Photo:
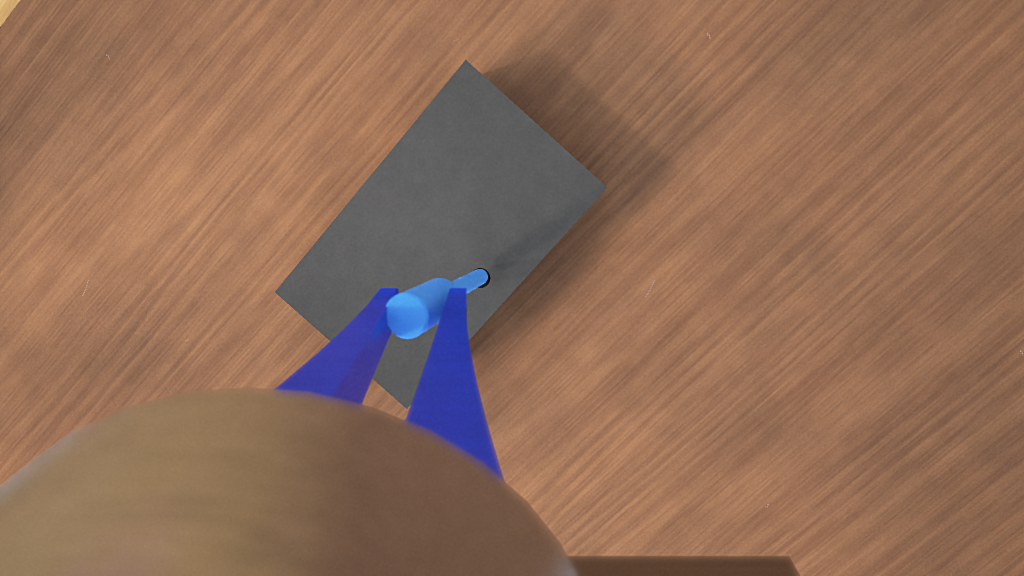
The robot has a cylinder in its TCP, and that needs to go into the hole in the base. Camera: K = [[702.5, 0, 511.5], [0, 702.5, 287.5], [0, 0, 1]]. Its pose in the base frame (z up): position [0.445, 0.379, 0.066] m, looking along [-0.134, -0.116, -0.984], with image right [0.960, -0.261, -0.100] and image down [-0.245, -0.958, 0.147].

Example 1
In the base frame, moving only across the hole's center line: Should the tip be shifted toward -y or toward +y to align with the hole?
-y

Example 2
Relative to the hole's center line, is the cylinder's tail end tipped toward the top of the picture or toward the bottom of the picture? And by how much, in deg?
0 deg

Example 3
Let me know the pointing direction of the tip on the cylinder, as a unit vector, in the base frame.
[0.11, -0.02, -0.99]

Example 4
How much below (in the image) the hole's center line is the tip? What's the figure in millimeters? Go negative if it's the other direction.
-1.3

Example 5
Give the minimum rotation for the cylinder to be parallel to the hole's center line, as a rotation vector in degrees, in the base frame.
[1, 6, 0]
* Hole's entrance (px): (480, 278)
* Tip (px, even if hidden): (480, 276)
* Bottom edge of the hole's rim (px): (480, 288)
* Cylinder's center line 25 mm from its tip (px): (460, 286)
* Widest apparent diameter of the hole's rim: 20 px
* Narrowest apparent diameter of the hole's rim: 20 px
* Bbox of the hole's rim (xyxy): [470, 268, 490, 287]
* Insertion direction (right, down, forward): [0.10, -0.15, 0.98]
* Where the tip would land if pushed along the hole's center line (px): (482, 274)
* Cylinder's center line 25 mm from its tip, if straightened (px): (469, 286)
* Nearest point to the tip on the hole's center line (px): (478, 280)
